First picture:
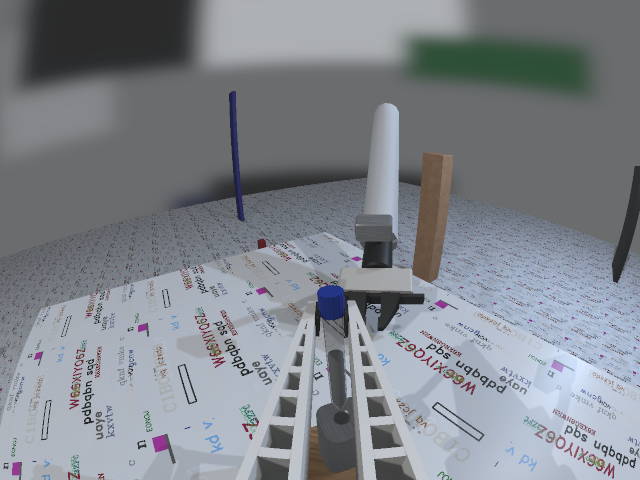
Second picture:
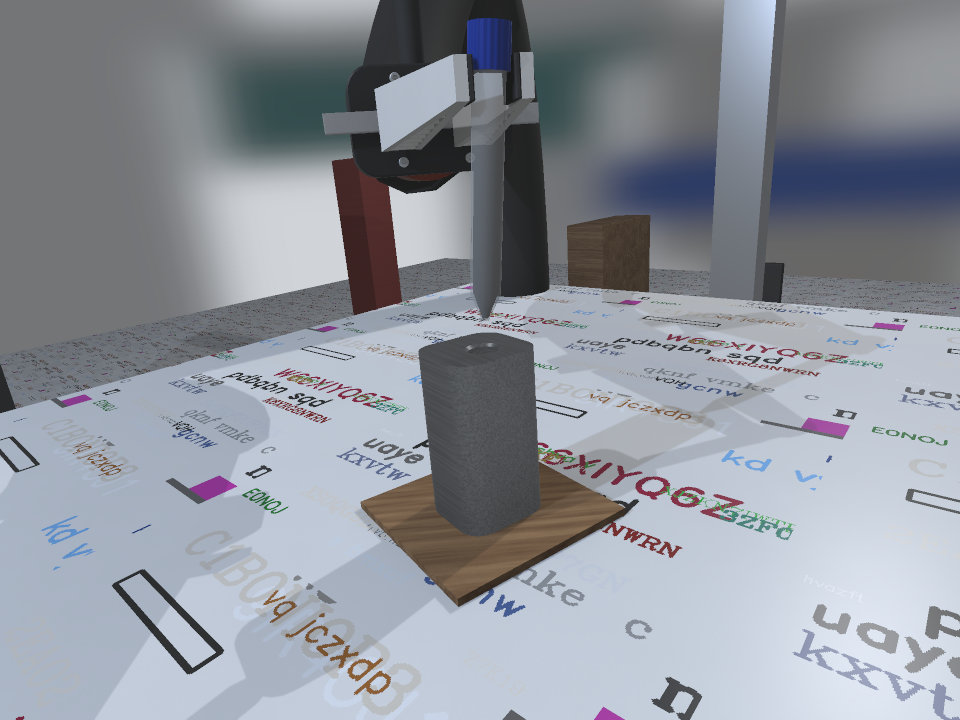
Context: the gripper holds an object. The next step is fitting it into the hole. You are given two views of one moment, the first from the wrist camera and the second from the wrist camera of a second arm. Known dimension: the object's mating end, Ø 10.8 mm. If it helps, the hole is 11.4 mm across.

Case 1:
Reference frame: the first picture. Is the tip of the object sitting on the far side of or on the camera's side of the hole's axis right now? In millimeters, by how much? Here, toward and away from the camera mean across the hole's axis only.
0.7 mm to the far side
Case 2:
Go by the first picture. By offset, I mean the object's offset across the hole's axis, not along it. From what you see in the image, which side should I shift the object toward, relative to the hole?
The right
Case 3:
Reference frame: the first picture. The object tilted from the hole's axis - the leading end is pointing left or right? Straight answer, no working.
right
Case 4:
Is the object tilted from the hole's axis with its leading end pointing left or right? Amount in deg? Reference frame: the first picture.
4° right
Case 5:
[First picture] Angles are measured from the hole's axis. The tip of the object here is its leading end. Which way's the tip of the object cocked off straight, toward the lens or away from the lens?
Toward
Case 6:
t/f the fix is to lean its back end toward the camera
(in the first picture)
true
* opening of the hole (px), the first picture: [341, 417]
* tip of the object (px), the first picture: [339, 408]
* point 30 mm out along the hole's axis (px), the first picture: [342, 393]
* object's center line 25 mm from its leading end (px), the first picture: [337, 385]
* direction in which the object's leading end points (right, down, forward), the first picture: [0.07, 0.95, 0.29]
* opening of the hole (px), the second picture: [482, 348]
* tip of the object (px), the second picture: [485, 319]
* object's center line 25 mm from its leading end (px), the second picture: [486, 250]
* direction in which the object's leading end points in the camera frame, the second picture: [-0.01, 0.93, 0.38]
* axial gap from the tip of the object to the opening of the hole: 10.8 mm
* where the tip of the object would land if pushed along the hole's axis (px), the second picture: [487, 348]
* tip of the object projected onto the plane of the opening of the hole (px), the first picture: [339, 416]
